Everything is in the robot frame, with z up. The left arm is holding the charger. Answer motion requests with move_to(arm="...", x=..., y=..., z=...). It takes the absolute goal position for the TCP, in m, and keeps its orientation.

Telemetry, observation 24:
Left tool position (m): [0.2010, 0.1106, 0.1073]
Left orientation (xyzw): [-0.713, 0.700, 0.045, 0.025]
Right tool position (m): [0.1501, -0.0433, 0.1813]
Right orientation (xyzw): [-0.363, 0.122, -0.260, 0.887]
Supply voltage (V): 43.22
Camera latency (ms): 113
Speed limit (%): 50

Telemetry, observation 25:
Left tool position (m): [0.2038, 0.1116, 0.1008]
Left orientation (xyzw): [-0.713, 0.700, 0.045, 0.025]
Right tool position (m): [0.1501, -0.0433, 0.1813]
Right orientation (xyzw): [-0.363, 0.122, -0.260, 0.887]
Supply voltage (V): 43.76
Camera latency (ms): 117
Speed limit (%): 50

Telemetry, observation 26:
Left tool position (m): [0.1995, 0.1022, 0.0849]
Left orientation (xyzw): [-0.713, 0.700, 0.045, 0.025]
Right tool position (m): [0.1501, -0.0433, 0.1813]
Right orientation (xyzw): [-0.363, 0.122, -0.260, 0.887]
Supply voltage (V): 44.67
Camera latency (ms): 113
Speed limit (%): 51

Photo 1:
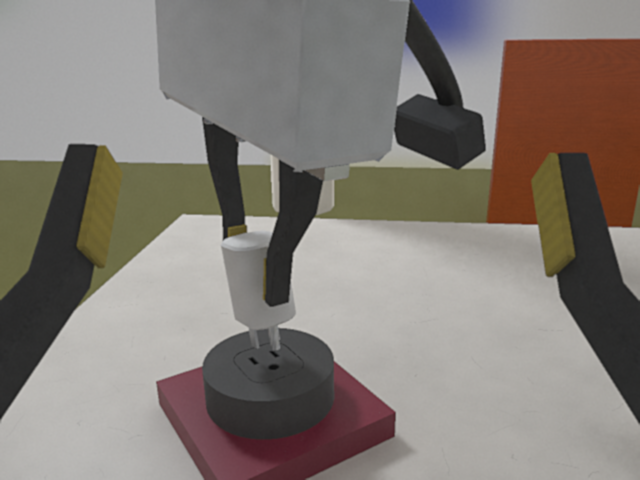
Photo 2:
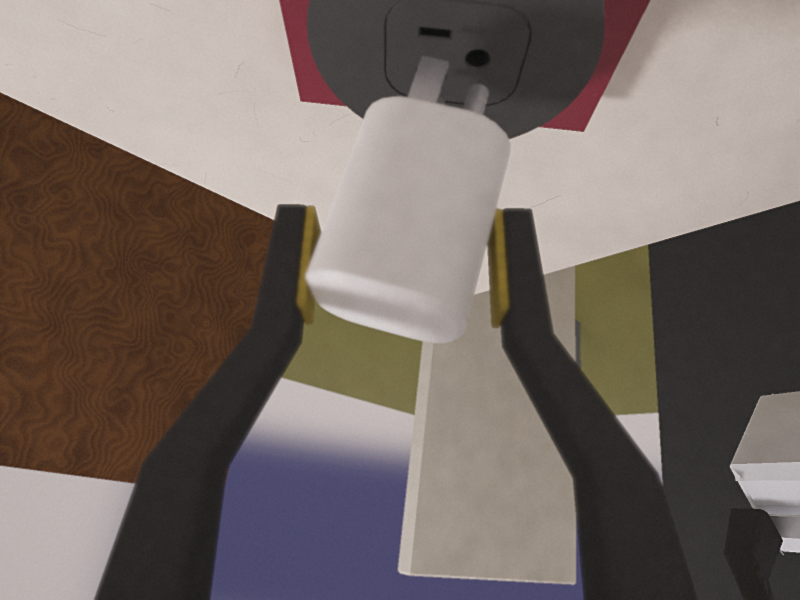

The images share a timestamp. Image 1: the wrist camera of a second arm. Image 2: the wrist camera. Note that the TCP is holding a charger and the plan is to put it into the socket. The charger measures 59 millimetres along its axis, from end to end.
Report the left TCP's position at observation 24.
[0.2010, 0.1106, 0.1073]

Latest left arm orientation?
[-0.713, 0.700, 0.045, 0.025]

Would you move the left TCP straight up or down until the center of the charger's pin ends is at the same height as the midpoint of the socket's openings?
move_to(arm="left", x=0.1995, y=0.1022, z=0.0752)

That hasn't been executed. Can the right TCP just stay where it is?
move_to(arm="right", x=0.1501, y=-0.0433, z=0.1813)
